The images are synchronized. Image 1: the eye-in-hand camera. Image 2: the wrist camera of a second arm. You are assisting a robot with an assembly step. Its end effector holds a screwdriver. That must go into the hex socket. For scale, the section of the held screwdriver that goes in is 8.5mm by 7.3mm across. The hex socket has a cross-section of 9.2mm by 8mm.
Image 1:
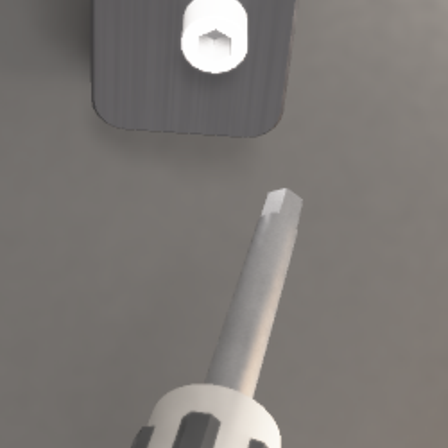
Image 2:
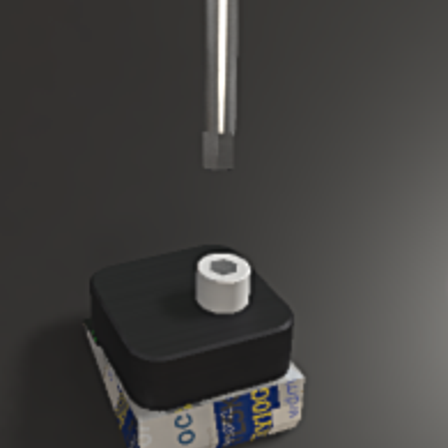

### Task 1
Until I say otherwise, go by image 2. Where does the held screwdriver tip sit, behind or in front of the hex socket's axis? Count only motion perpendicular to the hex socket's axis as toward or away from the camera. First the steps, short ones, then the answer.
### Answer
Image 2: leading end at (218, 168), hex socket at (223, 267)
Image 1: leading end at (284, 202), hex socket at (214, 45)
Let g be the gap along the axis, d the offset away from image 2's camera, and s the offset to the right in image 2
s ≈ -2.3 mm
In image 2 it looks 25.0 mm out along the axis: 0.84 g + 0.55 d = 25.0
In image 1 it looks 15.6 mm across the axis (right is positive): -0.86 d + 0.51 s = 15.6
Solving: g = 42.5 mm, d = -19.5 mm
Final answer: in front
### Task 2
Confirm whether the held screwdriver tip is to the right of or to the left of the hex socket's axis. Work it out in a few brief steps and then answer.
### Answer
Leading end at (218, 168), hex socket at (223, 267)
Gap along the axis ≈ 42.7 mm
Pushed straight in, it lands at (214, 305)
Its miss has a component of 8.1 px to the left
Scale that way ≈ 3.5 px/mm
Offset = 8.1 / 3.5 = 2.3 mm
Final answer: left
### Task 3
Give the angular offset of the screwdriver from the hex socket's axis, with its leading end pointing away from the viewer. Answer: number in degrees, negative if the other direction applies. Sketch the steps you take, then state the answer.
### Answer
If it were straight, the screwdriver would be seen about 63° from end-on
It's seen about 77° from end-on
Its tail end leans 77 - 63 = 14° away from the viewer, so its leading end points toward the viewer
Final answer: -14
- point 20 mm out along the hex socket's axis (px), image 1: (213, 93)
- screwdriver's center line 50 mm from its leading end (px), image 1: (236, 362)
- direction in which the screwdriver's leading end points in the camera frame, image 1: [0.19, -0.53, 0.83]
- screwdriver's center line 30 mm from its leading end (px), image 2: (219, 50)
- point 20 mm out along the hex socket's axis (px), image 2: (225, 208)
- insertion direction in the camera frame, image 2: [0.05, 0.89, 0.45]
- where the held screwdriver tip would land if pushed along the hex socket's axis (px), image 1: (277, 89)
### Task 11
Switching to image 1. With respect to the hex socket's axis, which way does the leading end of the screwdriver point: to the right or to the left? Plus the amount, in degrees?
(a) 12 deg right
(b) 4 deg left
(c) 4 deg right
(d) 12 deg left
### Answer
a
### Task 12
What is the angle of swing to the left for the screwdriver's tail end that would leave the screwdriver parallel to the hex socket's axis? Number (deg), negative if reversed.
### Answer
-12
